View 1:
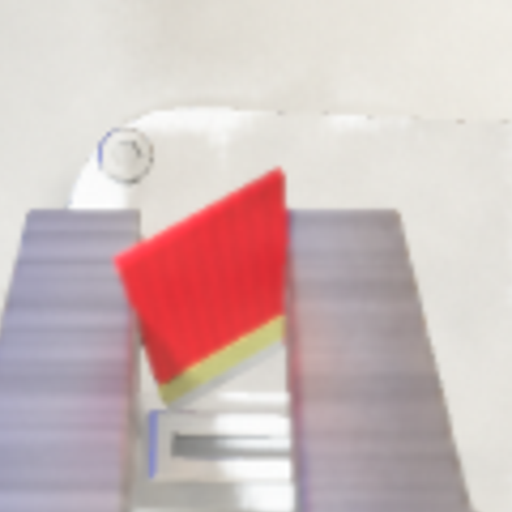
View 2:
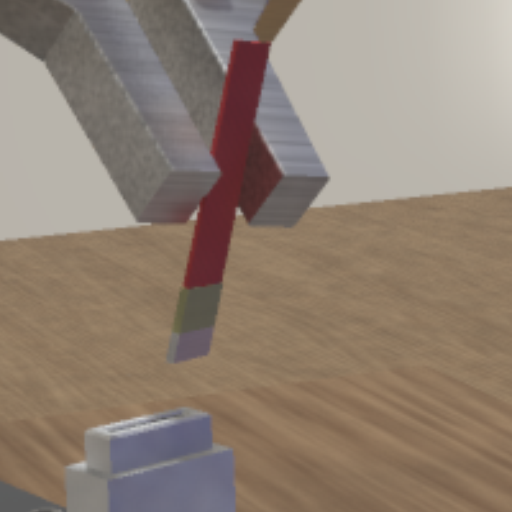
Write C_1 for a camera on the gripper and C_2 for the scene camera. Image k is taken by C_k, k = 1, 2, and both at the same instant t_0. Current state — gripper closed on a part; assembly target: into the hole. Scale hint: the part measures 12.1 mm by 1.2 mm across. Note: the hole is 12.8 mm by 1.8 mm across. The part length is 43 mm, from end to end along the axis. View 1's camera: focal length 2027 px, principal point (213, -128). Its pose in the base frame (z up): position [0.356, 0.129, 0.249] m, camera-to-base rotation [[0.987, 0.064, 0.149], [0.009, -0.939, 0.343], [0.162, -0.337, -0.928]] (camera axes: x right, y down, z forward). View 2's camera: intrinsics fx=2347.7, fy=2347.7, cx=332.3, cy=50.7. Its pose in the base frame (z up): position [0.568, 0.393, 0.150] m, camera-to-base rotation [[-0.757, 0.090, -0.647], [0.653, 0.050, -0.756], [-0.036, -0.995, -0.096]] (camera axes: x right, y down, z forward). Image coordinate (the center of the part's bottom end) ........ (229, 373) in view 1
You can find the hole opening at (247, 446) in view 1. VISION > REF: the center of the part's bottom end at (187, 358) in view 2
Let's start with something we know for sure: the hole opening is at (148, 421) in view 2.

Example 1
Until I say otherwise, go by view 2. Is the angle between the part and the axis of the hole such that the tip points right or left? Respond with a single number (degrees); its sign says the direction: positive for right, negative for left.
-14
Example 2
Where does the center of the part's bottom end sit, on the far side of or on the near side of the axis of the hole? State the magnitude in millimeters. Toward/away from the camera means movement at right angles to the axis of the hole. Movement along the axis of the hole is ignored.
2.3 mm to the near side
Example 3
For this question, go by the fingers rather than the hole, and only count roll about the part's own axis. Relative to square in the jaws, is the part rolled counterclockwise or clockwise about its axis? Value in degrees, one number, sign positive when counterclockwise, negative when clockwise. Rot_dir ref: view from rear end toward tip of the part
29
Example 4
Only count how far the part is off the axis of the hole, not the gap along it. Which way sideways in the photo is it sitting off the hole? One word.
right
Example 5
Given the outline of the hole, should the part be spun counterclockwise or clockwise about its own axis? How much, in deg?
29° clockwise
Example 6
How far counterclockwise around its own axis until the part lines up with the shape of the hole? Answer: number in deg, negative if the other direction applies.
-29
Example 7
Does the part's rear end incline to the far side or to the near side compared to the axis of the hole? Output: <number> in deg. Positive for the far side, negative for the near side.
2
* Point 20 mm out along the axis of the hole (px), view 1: (294, 427)
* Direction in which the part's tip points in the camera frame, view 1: [0.05, 0.45, 0.89]
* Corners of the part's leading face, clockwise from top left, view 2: (165, 361), (200, 352), (208, 354), (173, 364)
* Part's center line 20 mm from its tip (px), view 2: (217, 211)
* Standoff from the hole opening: 8.8 mm
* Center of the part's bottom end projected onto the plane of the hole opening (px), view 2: (190, 423)
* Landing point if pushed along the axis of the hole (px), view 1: (212, 383)
